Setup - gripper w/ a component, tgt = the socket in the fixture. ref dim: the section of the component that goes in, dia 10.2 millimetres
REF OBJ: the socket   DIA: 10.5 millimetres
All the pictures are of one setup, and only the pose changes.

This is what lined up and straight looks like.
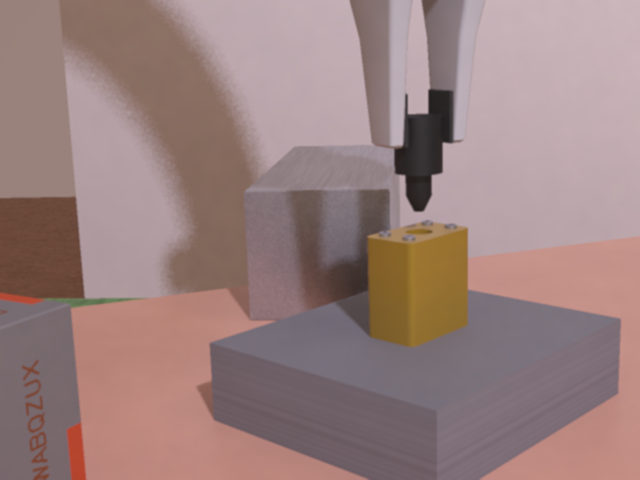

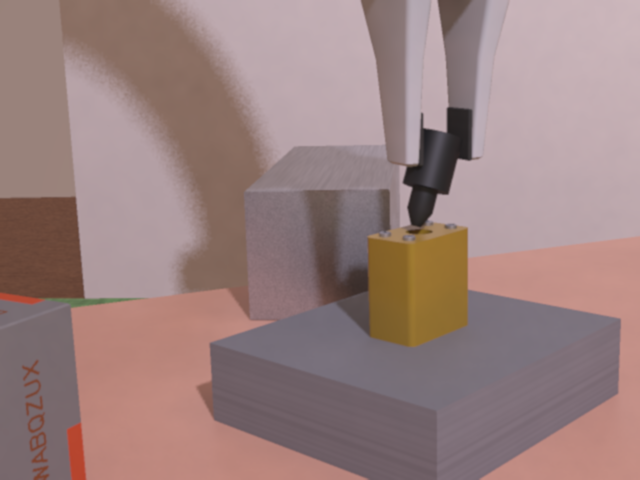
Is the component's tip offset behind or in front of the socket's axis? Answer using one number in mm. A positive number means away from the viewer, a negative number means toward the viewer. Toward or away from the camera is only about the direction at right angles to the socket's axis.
-0.6
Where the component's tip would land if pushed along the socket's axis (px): [415, 232]

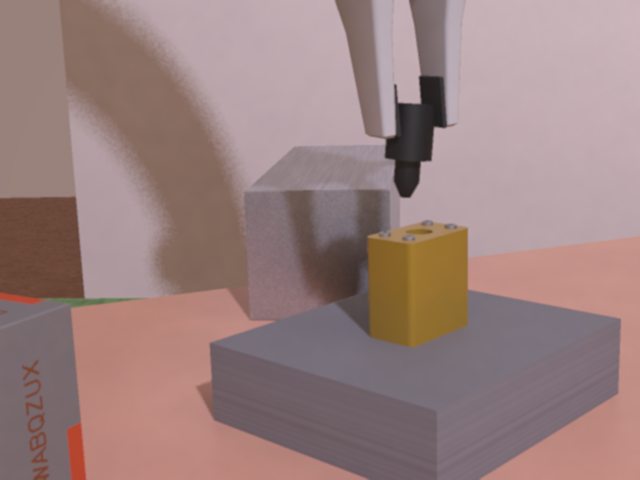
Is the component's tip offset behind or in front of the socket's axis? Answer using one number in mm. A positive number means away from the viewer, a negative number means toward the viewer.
7.8
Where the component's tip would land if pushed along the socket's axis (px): [405, 227]

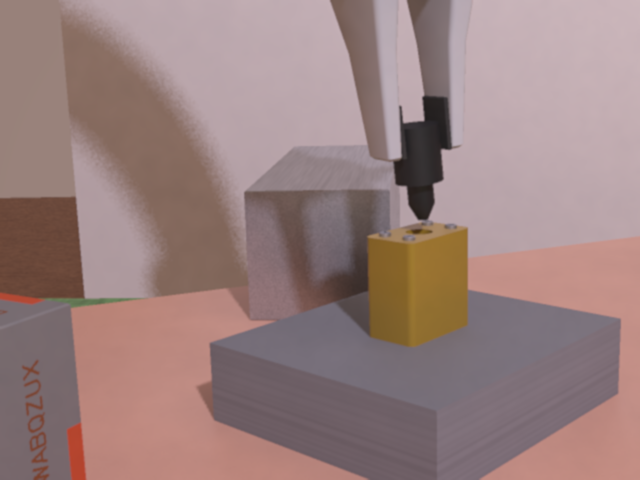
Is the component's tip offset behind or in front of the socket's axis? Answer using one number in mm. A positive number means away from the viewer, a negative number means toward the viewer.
-1.9
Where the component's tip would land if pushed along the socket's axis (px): [423, 232]

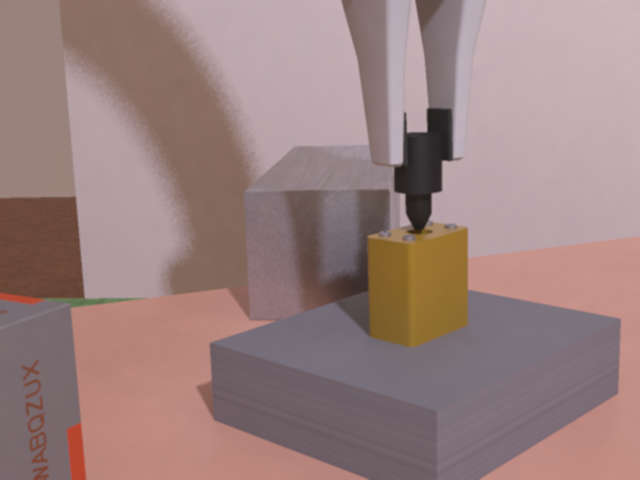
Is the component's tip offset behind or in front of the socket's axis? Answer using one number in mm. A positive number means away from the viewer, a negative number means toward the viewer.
0.1
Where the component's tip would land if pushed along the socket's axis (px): [418, 231]

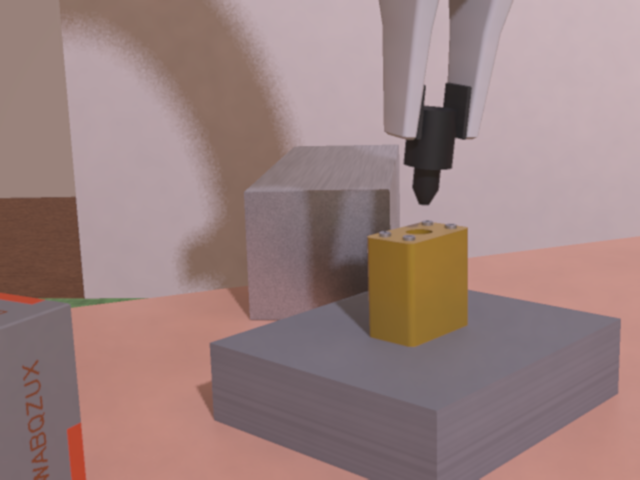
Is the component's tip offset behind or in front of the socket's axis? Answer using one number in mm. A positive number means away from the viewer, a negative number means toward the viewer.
-3.7
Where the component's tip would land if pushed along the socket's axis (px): [424, 233]

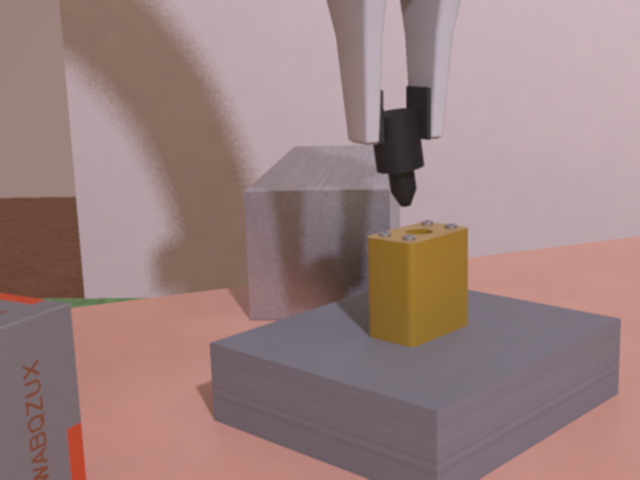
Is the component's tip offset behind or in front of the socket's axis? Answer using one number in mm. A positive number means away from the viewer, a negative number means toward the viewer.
2.8
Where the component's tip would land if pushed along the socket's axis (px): [406, 230]

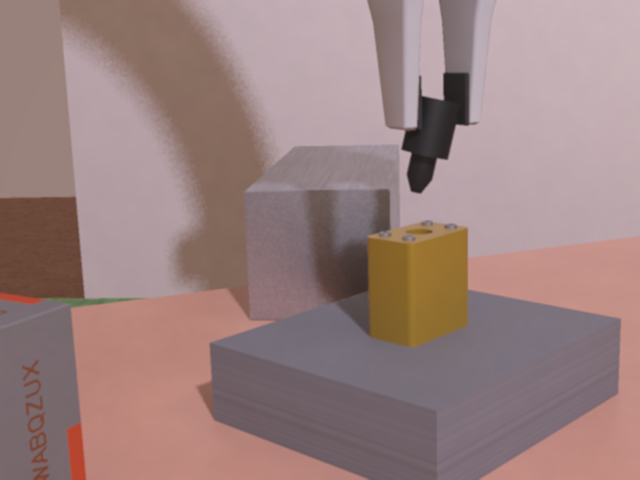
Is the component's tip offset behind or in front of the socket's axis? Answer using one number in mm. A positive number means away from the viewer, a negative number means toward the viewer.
2.1
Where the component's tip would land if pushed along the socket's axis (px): [416, 230]
